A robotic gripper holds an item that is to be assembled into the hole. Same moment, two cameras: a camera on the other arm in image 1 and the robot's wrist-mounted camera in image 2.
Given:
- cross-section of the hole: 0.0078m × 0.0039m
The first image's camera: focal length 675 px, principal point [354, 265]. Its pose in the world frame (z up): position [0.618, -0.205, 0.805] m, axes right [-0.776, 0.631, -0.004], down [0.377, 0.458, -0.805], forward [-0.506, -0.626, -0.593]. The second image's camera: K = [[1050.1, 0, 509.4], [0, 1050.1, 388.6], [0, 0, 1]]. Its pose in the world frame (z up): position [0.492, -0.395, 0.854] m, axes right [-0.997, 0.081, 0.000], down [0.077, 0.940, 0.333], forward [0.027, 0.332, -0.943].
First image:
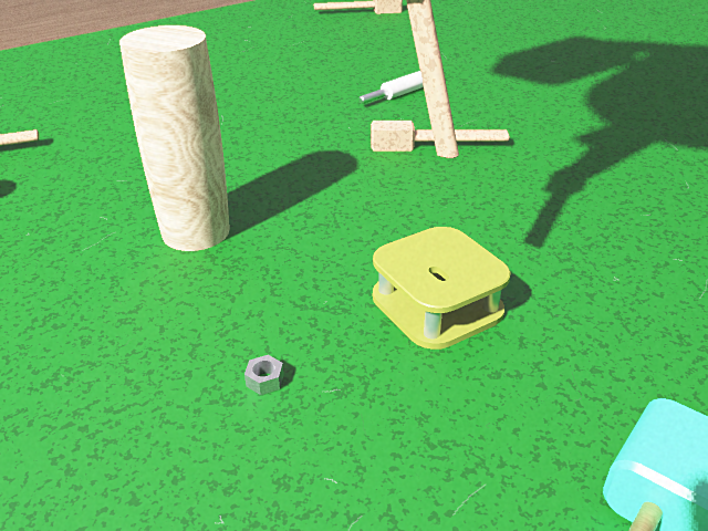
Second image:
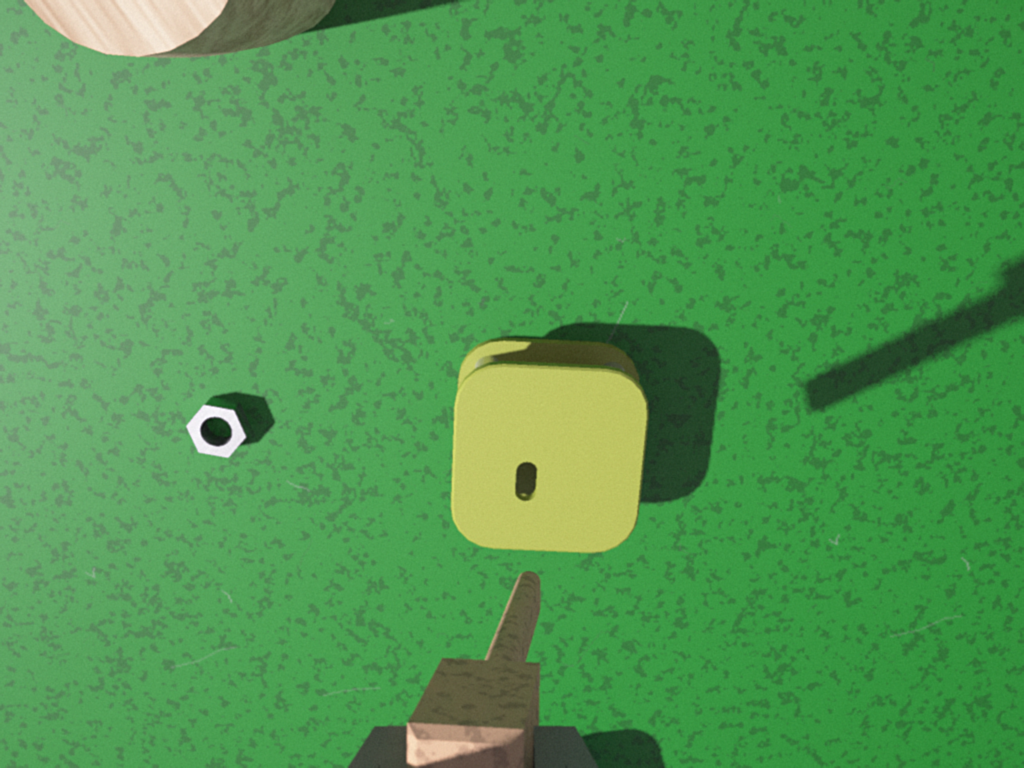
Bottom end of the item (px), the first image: [448, 155]
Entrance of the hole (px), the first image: [438, 273]
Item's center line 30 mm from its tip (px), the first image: [426, 43]
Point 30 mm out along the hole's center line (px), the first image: [446, 187]
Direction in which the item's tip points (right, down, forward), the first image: [0.24, 0.86, 0.44]
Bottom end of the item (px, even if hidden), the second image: [529, 594]
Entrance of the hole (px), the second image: [526, 481]
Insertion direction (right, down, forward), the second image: [0.00, -0.33, 0.94]
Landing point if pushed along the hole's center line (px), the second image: [525, 480]
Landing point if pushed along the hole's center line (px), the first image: [438, 273]

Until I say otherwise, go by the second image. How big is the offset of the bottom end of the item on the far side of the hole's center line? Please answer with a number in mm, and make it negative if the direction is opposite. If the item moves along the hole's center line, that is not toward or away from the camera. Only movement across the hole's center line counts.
-0.1

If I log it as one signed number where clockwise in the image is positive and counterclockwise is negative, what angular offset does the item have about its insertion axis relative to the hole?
-2.9°

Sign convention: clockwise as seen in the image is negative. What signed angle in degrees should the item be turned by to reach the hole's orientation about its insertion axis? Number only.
-2.9

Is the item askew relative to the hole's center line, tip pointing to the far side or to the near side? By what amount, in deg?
Far side, 15.5°

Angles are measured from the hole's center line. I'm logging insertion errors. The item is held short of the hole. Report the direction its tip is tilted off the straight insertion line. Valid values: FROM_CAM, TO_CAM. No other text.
FROM_CAM

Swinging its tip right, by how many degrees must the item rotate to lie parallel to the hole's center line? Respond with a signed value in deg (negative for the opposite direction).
-5.7

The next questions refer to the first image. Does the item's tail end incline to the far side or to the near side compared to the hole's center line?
Far side
